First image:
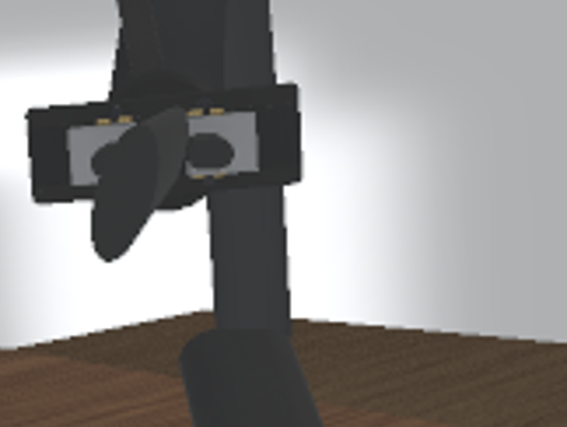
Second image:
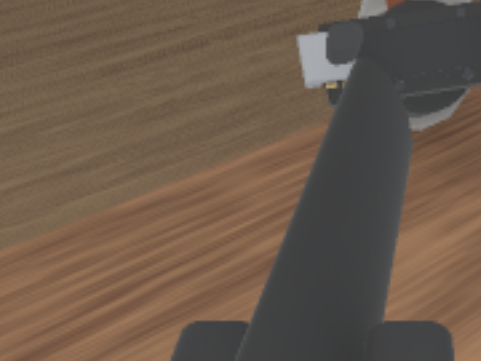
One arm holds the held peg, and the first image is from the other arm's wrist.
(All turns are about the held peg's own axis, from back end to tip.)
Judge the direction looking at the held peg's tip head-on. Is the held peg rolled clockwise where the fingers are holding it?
Yes
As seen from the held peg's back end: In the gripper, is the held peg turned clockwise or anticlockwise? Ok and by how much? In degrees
Anticlockwise, 20°
